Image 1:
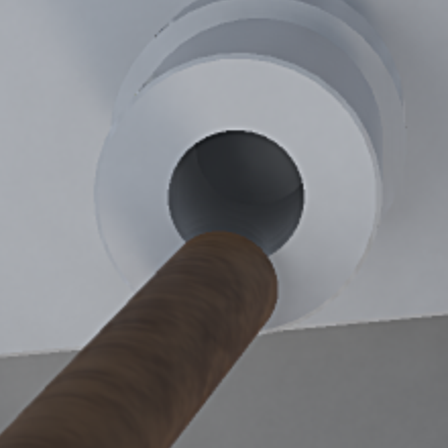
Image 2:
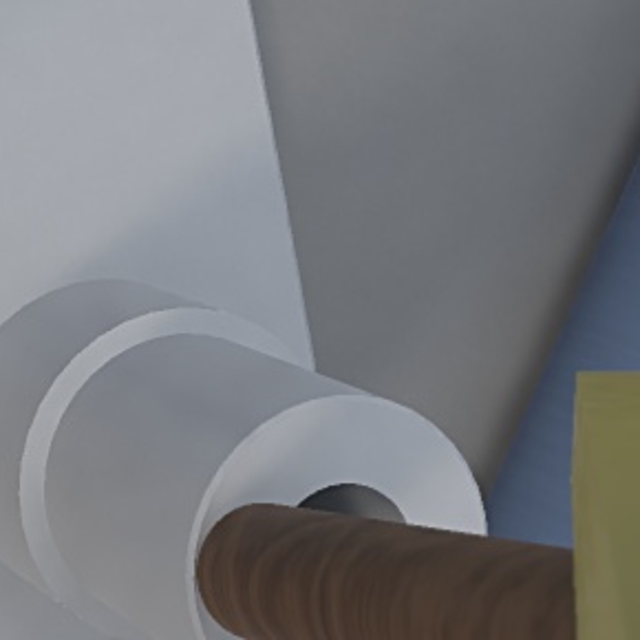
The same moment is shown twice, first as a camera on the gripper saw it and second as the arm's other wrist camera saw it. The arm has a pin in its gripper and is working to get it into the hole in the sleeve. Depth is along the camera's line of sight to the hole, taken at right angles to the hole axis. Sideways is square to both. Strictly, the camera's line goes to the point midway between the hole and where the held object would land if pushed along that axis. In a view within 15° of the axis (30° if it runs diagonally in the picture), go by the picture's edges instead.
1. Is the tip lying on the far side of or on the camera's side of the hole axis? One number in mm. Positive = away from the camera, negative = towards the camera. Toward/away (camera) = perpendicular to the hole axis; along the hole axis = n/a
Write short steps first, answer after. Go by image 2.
Tip at (261, 571), hole at (342, 561)
Gap along the axis ≈ 1.9 mm
Pushed straight in, it lands at (250, 565)
Its miss has a component of 80.5 px towards the camera
Scale that way ≈ 13.28 px/mm
Offset = 80.5 / 13.28 = 6.1 mm
=> -6.1

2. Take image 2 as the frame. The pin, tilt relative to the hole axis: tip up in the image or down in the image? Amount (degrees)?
down, 5°

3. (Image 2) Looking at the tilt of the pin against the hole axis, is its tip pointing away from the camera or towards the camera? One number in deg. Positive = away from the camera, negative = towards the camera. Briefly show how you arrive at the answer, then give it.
If it were straight, the pin would be seen about 27° from end-on
It's seen about 18° from end-on
Its back end leans 27 - 18 = 9° towards the camera, so its tip points away from the camera
=> 9
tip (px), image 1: (222, 286)
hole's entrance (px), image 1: (235, 197)
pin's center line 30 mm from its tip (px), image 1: (119, 406)
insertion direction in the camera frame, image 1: [0.18, -0.25, 0.95]
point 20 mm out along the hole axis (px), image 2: (481, 634)
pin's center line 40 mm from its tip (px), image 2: (493, 625)
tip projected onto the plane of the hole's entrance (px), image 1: (223, 281)

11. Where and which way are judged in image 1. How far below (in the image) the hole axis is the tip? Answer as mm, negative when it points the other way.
6.8

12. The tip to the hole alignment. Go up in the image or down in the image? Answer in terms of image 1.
up
